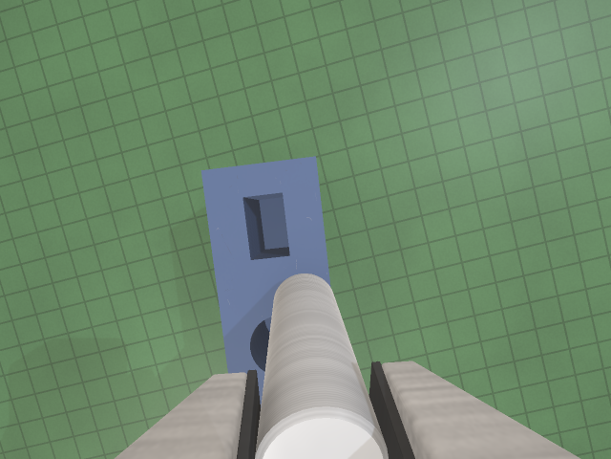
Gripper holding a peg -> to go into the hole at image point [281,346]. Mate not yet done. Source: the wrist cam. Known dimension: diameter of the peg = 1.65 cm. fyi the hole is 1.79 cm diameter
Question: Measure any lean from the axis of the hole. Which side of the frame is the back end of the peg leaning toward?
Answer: Right
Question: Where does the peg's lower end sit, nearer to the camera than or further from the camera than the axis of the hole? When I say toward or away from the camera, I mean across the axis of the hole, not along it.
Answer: Nearer
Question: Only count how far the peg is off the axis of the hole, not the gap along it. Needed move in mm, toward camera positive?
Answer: -15.0 mm
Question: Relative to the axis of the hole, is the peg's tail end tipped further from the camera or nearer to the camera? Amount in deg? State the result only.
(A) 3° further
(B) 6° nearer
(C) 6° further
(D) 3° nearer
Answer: C
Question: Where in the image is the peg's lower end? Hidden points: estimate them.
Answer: [304, 301]
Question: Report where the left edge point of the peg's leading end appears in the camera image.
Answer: [277, 296]
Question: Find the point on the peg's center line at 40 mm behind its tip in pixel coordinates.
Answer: [315, 410]
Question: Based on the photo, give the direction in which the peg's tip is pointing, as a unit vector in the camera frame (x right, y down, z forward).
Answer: [-0.05, -0.19, 0.98]
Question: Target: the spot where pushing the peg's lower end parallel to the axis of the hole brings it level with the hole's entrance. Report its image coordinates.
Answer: [304, 298]
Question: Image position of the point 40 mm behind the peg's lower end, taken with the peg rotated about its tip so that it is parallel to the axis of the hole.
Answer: [292, 378]
